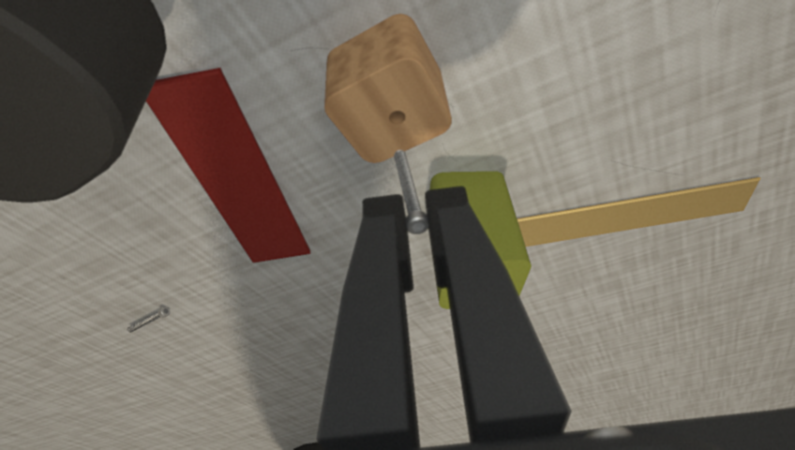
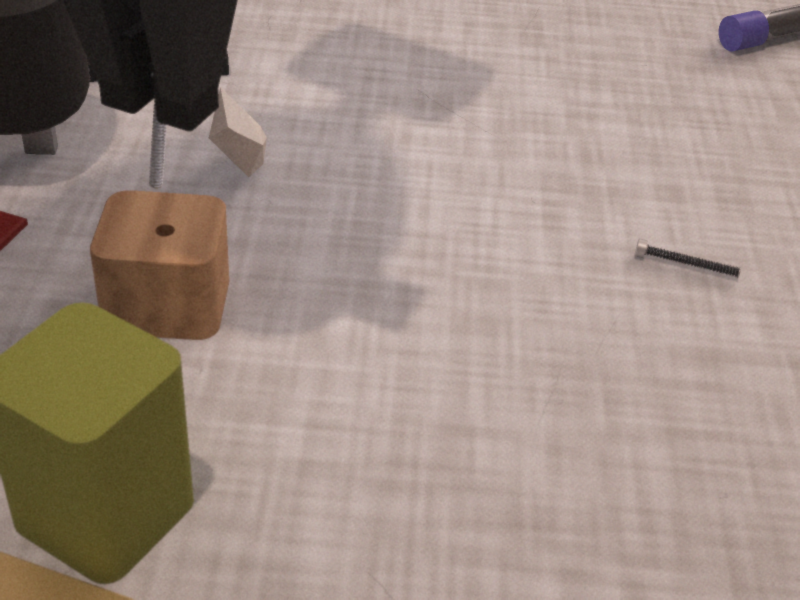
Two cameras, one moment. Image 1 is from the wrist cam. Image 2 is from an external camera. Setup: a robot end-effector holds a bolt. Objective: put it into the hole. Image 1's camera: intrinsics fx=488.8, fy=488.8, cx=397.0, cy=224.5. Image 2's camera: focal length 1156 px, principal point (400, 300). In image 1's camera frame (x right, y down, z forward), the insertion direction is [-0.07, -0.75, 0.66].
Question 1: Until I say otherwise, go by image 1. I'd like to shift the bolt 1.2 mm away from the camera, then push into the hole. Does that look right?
No. That move goes the wrong way. Tilt the bolt's back end 5 deg left and 6 deg away from the camera, pivoting on its tip. Move the bolt 1.2 mm toward the camera. Then push it straight in.
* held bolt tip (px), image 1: (399, 154)
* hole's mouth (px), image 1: (397, 117)
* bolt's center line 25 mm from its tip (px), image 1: (417, 223)
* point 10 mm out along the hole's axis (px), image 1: (400, 142)
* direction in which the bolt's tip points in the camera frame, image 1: [-0.14, -0.66, 0.74]
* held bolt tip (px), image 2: (155, 184)
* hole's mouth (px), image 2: (165, 230)
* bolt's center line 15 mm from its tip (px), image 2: (159, 123)
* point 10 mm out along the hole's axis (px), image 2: (161, 193)
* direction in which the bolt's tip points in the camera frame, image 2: [-0.18, 0.77, 0.61]
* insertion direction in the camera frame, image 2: [-0.06, 0.74, 0.67]
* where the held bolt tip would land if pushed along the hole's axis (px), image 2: (160, 232)
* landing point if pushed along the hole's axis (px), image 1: (396, 121)
